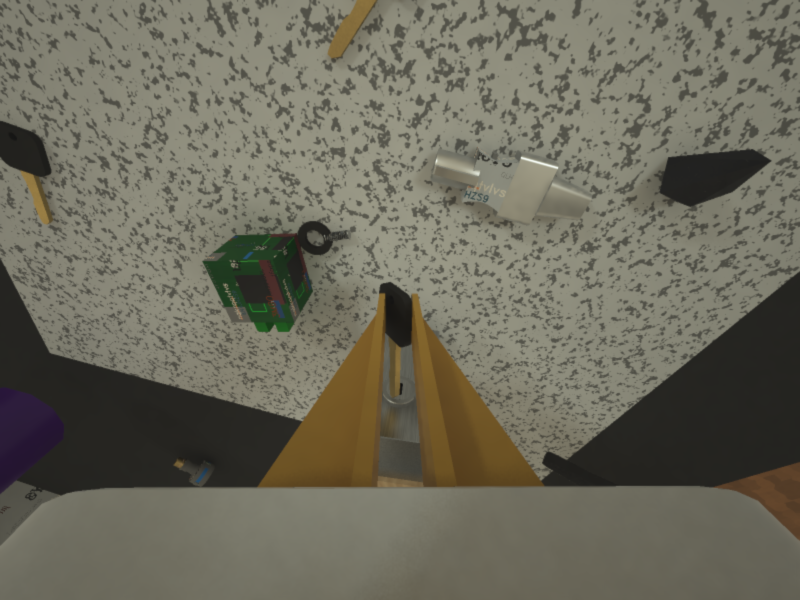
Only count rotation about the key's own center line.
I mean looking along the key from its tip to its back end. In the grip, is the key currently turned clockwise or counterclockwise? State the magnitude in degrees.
28° clockwise
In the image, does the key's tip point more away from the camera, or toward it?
away
